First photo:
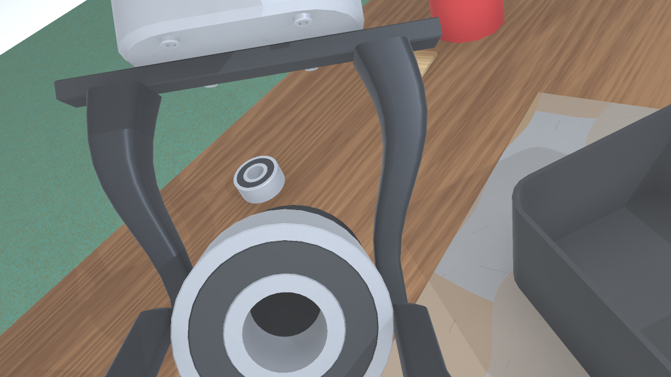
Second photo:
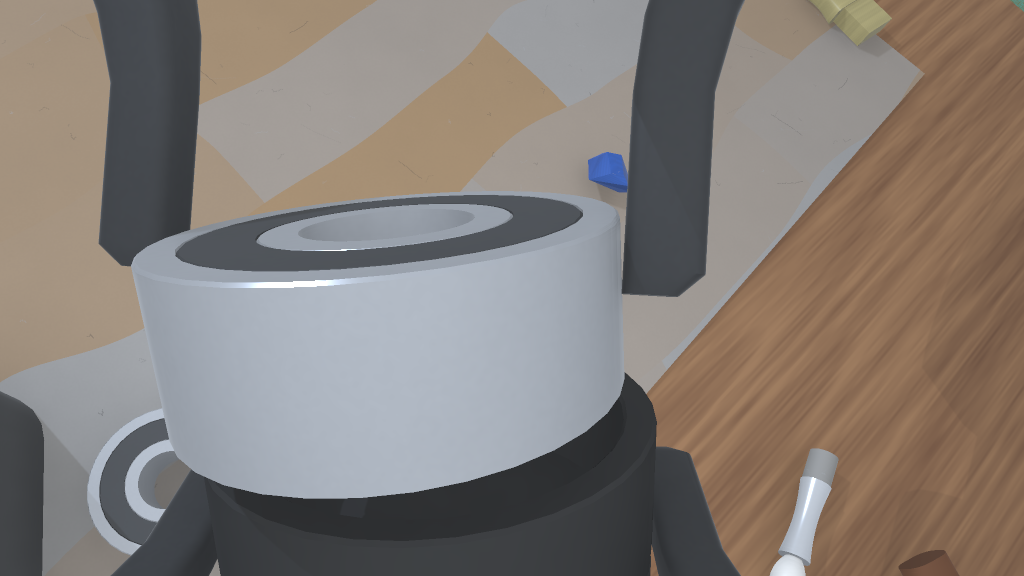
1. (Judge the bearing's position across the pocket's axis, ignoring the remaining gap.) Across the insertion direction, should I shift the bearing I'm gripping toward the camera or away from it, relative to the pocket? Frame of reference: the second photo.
I should shift it away from the camera.

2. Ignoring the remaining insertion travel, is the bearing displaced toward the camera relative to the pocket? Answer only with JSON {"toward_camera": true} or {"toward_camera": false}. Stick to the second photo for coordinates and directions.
{"toward_camera": true}

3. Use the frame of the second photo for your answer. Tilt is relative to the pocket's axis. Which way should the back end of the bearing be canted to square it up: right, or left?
It should be canted right.

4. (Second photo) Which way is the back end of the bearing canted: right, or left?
It's canted left.

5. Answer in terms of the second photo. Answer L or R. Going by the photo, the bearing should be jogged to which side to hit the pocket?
R

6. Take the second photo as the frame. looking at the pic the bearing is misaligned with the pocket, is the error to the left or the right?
to the left

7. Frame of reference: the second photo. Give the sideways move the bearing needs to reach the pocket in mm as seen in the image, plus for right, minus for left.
+3.1 mm

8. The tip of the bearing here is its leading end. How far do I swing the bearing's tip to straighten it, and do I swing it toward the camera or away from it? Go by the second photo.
2°, away from the camera
